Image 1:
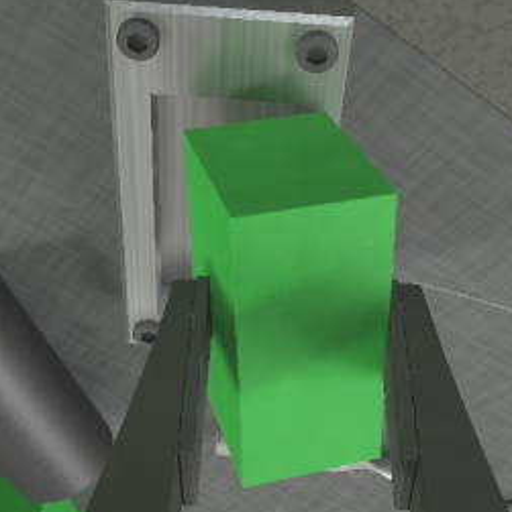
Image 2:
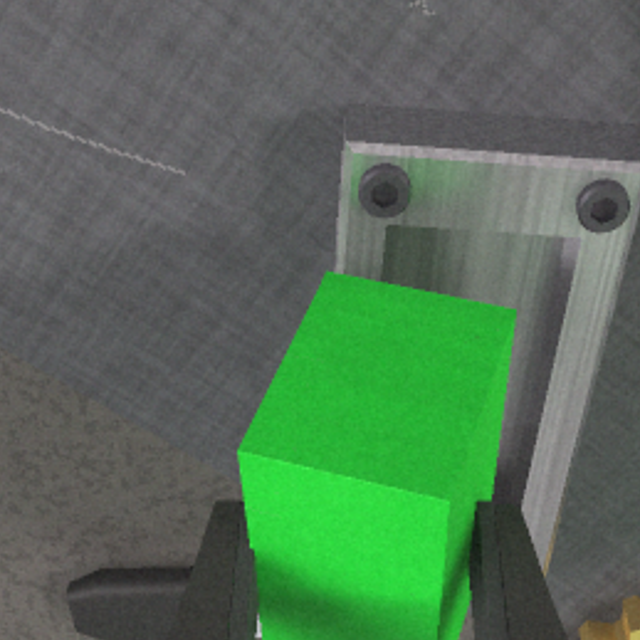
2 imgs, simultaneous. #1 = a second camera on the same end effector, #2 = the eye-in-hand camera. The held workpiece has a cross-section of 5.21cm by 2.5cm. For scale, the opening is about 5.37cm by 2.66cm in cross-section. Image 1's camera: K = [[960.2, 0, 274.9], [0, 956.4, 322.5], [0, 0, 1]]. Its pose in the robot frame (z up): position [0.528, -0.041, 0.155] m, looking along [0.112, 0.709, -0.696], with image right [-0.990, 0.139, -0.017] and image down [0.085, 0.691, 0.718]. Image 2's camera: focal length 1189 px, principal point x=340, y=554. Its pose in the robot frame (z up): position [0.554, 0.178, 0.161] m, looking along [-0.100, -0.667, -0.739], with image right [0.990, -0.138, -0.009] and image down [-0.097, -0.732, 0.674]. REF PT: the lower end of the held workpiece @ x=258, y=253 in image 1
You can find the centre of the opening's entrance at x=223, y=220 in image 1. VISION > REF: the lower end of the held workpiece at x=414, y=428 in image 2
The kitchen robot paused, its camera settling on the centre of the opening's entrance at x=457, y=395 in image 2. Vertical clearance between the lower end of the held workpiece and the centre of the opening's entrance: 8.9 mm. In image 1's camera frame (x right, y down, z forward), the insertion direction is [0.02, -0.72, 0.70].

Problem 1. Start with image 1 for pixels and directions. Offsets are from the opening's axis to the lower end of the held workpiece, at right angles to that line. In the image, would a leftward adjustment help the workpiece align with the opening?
Yes
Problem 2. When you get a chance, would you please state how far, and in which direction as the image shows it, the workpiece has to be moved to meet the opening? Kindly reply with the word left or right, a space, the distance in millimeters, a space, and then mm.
left 7 mm
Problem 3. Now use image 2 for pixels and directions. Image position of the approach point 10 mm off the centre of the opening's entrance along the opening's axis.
x=462, y=435
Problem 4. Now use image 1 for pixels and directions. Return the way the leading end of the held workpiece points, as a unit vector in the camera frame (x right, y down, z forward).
[-0.29, -0.54, 0.79]
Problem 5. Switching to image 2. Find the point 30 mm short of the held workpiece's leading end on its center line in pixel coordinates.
x=350, y=592
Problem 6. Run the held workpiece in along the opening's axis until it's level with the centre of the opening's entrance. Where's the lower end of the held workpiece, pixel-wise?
x=411, y=393
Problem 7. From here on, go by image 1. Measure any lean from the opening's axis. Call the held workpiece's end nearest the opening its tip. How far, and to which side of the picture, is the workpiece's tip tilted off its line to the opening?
17° to the left
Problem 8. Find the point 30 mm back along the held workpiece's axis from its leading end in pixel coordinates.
x=309, y=343
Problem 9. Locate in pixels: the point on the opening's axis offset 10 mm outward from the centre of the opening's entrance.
x=220, y=255
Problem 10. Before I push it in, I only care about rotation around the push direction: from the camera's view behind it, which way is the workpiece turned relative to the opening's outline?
Counterclockwise
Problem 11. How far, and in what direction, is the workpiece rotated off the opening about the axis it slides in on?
3 degrees counterclockwise
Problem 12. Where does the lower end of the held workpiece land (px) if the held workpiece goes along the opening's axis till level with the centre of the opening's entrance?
x=259, y=222
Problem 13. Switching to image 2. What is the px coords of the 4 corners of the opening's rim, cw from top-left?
x=386, y=224, x=582, y=237, x=515, y=534, x=355, y=525
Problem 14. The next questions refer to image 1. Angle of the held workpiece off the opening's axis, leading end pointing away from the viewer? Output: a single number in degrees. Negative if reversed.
13
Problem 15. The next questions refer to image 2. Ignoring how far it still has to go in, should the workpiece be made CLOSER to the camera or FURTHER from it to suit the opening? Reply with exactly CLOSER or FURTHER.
FURTHER
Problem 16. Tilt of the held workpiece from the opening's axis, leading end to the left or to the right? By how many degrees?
Right, 19°
